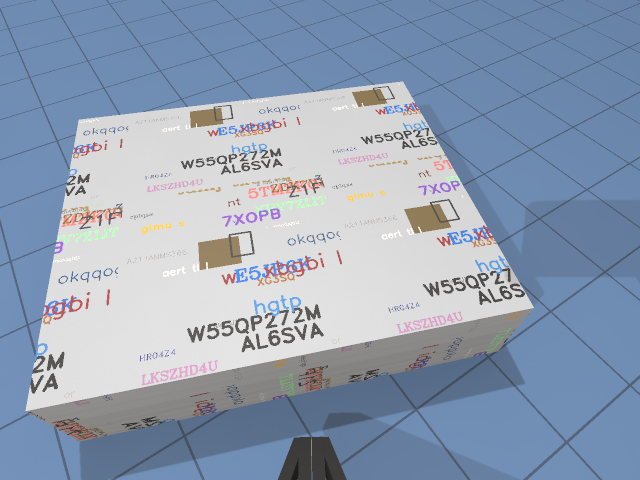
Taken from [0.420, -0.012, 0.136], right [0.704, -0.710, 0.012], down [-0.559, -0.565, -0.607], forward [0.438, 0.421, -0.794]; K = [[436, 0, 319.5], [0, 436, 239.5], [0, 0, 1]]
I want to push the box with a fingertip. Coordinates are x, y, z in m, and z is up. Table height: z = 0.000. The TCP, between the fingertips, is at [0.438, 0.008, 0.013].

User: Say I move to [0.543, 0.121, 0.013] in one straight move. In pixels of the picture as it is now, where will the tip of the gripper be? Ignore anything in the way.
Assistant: [300, 93]

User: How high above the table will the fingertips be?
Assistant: 0.013 m

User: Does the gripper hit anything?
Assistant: Yes.
